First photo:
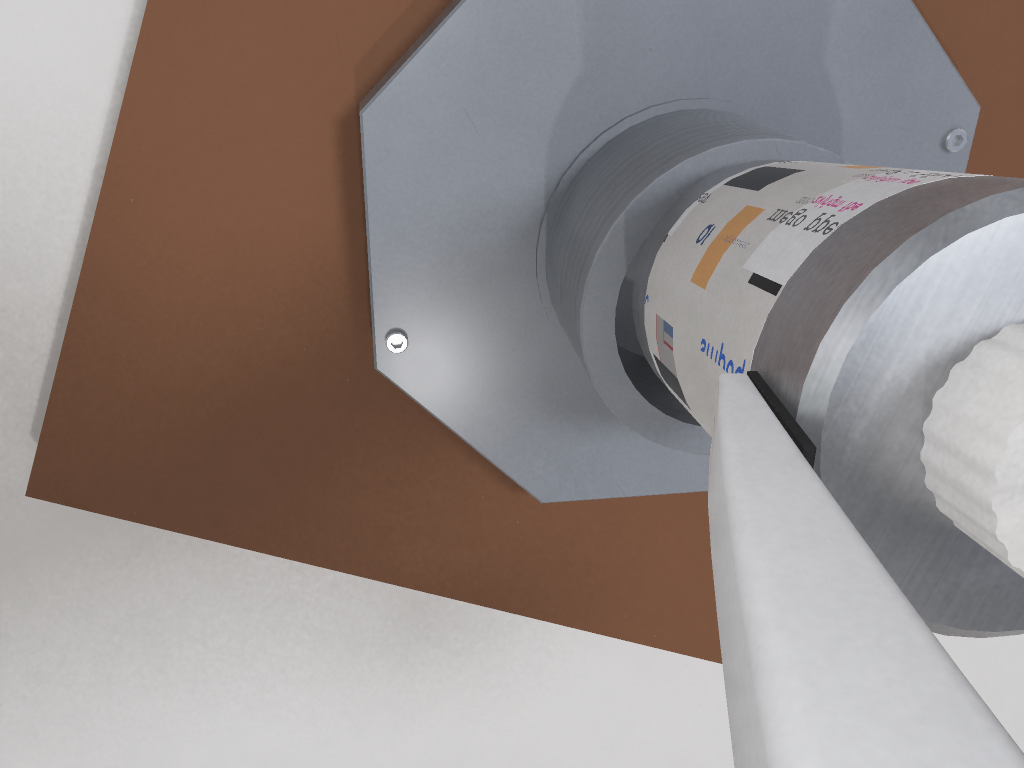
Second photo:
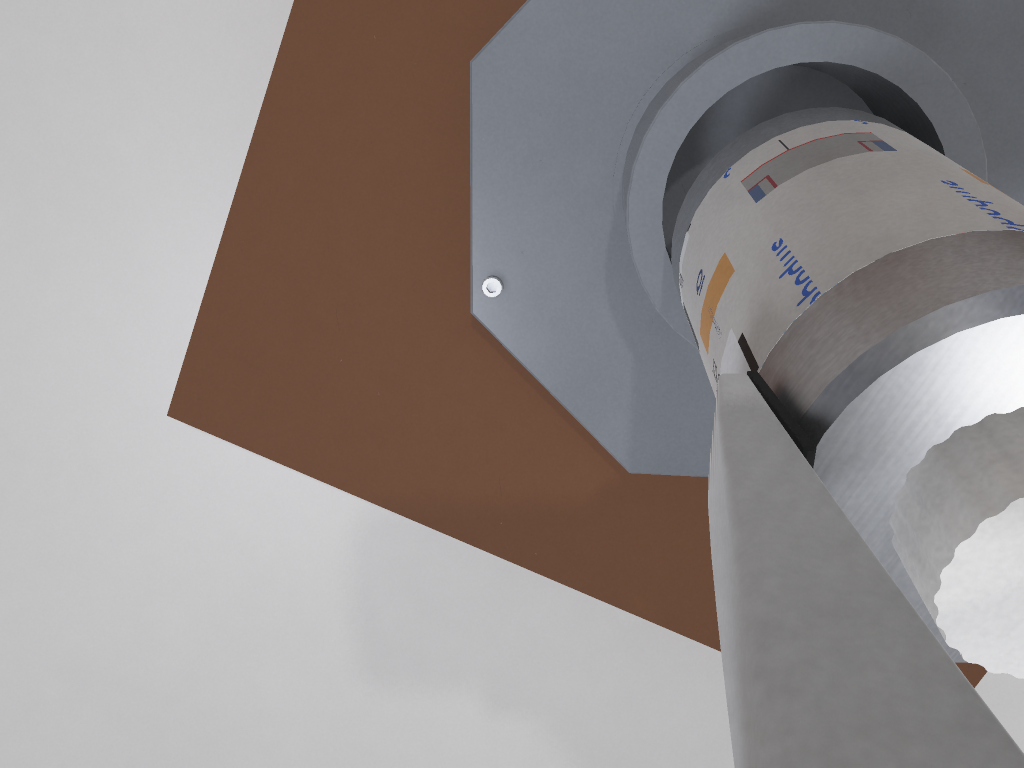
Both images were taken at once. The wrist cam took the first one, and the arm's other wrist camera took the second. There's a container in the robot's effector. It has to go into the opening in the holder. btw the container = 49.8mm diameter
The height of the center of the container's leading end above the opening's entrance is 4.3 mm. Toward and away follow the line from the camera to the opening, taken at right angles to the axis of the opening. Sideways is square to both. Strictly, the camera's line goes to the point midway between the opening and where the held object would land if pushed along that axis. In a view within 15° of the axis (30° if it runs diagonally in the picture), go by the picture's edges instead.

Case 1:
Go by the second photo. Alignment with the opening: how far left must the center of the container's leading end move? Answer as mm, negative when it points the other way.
-0.3
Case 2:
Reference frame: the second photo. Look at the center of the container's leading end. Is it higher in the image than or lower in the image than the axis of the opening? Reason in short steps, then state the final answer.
Leading end at (803, 241), opening at (803, 210)
Gap along the axis ≈ 4.3 mm
Pushed straight in, it lands at (798, 237)
Its miss has a component of 27.4 px toward the bottom of the picture
Scale that way ≈ 5.28 px/mm
Offset = 27.4 / 5.28 = 5.2 mm
So: Lower
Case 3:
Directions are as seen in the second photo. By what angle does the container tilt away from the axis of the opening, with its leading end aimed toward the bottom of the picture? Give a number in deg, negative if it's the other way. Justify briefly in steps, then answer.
Leading end at (803, 241)
50 mm back along its center line: (900, 365)
If it were straight, that would be at (885, 306)
The difference has a component of 60.8 px toward the bottom of the picture
At about 7.16 px/mm, that's 60.8 / 7.16 = 8.5 mm
Its rear end leans asin(8.5 / 50) = 10° that way, so its leading end points toward the top of the picture
So: -10
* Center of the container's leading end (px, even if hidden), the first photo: (758, 293)
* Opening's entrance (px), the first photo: (744, 310)
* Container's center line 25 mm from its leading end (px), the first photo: (811, 319)
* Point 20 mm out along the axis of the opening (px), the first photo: (788, 350)
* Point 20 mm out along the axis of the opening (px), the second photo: (828, 226)
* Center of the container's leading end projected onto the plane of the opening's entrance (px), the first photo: (749, 285)
